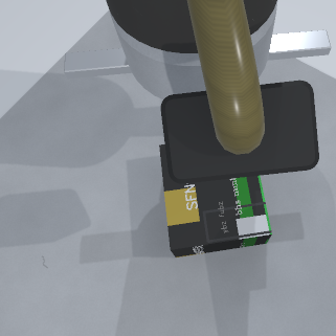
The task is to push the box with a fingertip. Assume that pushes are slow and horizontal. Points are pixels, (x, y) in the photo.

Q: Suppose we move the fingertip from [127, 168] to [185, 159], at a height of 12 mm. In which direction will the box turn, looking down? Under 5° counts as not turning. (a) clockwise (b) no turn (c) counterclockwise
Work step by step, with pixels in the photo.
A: In the photo, it goes mostly right.
The center of mass is at [213, 194].
The push's line passes above the center of mass.
Pushing right, above the center of mass, turns it clockwise.
Answer: a
